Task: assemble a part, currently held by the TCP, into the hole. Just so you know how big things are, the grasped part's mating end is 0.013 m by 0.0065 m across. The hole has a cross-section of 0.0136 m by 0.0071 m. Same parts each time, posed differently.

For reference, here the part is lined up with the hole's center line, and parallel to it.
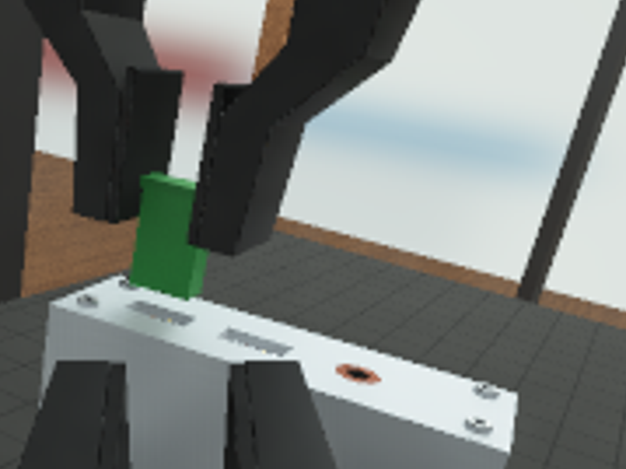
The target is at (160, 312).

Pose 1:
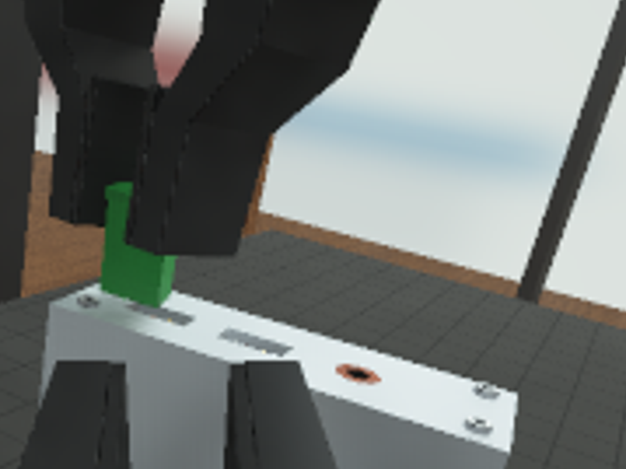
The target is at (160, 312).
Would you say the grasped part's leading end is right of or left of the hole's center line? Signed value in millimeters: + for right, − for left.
-5.8
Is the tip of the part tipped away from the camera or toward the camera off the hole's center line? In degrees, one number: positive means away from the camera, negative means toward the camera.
5.6
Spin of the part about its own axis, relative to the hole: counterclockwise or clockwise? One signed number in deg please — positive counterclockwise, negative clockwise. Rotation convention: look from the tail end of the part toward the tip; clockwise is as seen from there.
2.7
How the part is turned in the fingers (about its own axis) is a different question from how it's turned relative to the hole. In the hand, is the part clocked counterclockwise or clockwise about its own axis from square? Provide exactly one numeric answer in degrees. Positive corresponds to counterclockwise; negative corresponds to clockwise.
24.1

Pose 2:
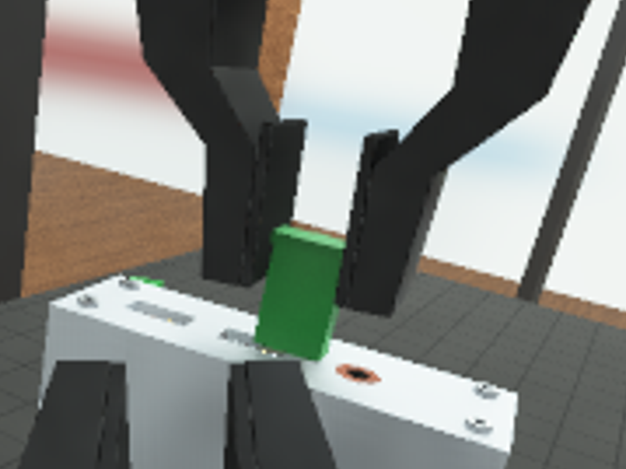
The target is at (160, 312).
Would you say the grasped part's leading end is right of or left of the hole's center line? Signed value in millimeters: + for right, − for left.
26.1
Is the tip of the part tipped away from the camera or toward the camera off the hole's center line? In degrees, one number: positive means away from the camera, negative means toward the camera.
0.0
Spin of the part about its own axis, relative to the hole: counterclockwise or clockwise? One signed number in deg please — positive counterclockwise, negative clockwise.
0.0
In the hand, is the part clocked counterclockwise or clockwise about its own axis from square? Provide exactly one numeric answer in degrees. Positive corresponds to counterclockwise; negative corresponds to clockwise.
0.0

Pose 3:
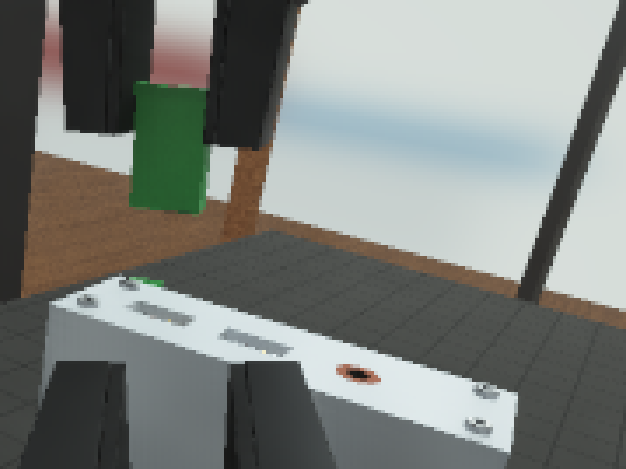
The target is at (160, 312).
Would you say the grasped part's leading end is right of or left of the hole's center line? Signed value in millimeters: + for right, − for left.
-2.0
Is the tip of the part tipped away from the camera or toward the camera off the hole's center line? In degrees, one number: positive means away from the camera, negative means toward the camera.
-1.9
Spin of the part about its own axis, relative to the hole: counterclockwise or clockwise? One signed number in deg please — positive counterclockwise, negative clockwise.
12.3
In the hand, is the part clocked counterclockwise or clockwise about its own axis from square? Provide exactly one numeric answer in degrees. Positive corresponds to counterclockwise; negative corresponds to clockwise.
0.0
